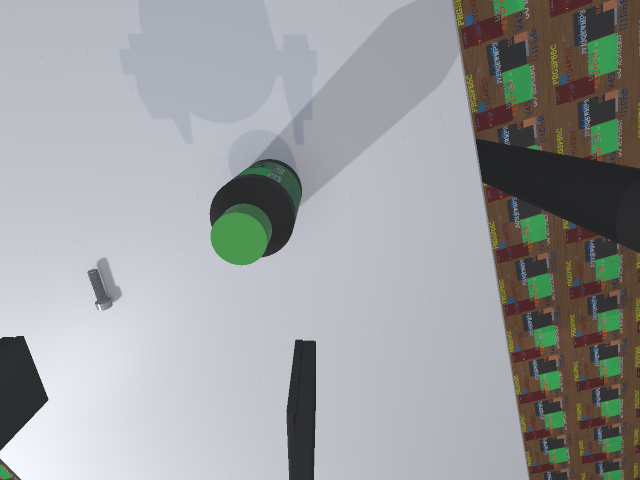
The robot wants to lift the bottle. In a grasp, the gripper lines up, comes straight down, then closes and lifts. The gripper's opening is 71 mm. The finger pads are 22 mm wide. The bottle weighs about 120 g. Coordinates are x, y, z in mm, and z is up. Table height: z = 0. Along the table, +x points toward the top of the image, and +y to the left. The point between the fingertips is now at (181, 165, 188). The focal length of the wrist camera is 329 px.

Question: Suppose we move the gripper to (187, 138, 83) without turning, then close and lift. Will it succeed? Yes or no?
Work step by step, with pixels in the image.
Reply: Open fingertips: (232, 224) and (358, 226)
Their height above the table: 83 mm
Way in: a finger hits the bottle at (221, 257).
Answer: No

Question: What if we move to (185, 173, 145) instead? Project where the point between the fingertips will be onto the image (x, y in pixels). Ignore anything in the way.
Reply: (193, 281)

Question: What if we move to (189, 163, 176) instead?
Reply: (187, 319)
